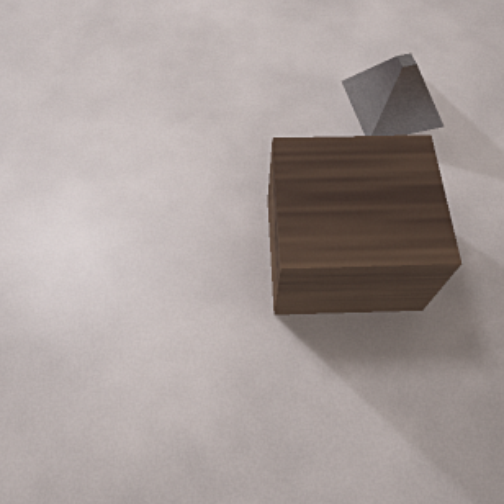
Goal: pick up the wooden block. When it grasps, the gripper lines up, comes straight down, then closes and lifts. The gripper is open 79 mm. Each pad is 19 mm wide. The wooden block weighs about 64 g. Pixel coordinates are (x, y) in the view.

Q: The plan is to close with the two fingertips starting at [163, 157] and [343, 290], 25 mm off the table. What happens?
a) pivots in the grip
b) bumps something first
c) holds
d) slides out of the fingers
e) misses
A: b
